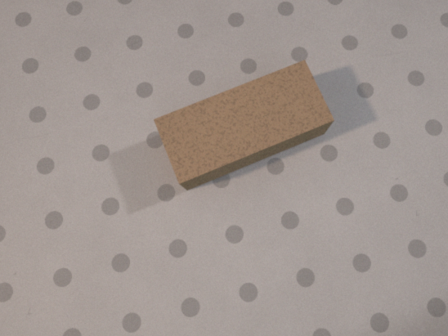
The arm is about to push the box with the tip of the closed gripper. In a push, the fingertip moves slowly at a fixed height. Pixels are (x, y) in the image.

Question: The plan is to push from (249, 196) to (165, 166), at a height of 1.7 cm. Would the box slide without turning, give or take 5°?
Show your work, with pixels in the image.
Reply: In the image, it goes mostly left.
The center of mass is at (244, 127).
The push's line passes below the center of mass.
Pushing left, below the center of mass, turns it clockwise.
Answer: No.
